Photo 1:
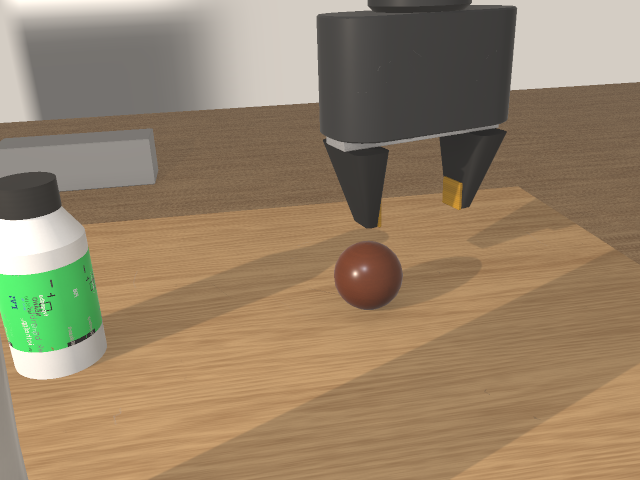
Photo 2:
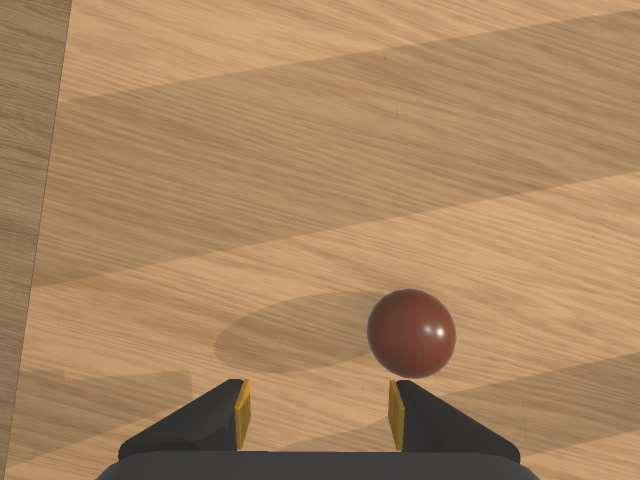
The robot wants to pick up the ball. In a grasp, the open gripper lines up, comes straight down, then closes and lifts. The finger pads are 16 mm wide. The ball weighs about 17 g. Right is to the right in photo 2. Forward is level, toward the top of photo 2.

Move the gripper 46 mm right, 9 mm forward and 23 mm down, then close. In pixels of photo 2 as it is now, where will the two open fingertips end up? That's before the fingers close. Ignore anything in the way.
(363, 347) and (482, 348)

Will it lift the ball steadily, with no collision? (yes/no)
yes

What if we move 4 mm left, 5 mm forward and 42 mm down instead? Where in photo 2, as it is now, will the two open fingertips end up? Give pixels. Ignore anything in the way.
(258, 335) and (364, 335)
